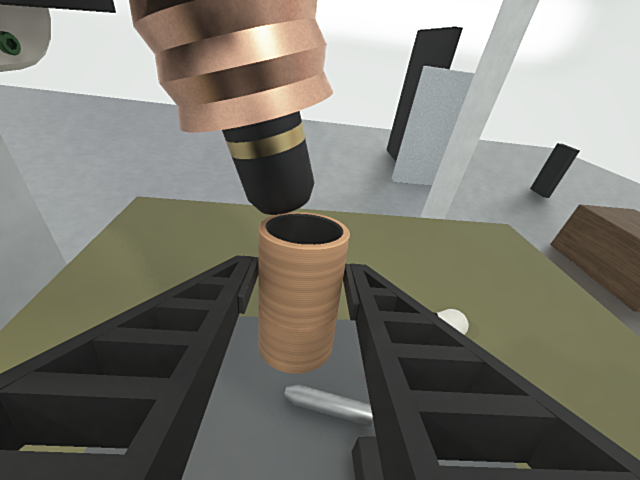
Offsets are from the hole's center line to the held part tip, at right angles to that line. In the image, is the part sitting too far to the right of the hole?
No

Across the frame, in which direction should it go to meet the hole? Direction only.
right

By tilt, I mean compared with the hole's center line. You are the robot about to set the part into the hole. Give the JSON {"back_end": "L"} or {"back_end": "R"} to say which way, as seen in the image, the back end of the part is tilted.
{"back_end": "L"}

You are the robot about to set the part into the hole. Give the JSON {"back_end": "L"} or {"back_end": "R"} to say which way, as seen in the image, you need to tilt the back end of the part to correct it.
{"back_end": "R"}

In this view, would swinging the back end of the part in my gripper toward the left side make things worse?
Yes

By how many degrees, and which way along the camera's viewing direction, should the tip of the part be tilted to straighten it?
10° toward the camera

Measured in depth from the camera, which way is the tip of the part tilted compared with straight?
Away from the camera

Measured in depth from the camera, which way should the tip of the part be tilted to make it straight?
Toward the camera
